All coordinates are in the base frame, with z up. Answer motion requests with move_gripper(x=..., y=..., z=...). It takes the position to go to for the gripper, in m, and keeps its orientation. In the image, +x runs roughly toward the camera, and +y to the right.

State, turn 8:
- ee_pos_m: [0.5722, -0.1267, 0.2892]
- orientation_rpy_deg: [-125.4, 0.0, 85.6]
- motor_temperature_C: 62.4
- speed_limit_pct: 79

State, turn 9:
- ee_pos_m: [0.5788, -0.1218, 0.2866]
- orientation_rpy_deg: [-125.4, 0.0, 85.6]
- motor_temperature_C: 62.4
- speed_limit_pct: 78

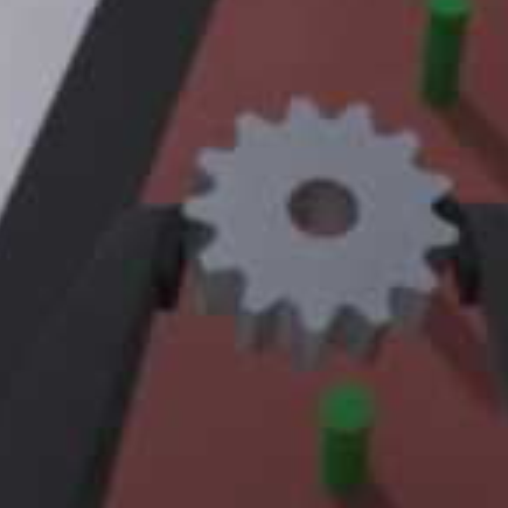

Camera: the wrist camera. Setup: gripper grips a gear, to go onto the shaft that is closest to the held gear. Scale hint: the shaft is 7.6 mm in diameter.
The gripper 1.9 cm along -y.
move_gripper(x=0.5788, y=-0.1408, z=0.2866)

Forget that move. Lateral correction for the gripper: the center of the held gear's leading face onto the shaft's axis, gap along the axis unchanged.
move_gripper(x=0.5817, y=-0.1177, z=0.2866)
